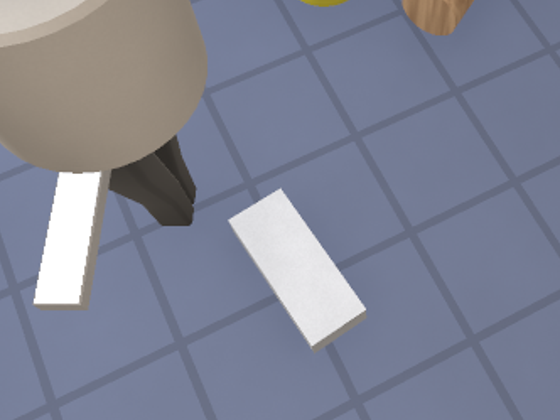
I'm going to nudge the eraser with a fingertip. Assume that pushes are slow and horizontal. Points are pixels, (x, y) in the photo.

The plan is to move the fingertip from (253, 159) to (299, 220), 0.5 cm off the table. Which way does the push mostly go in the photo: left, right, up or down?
down

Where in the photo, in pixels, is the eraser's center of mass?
(297, 269)

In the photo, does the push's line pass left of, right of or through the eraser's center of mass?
Right of it

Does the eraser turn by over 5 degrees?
Yes.
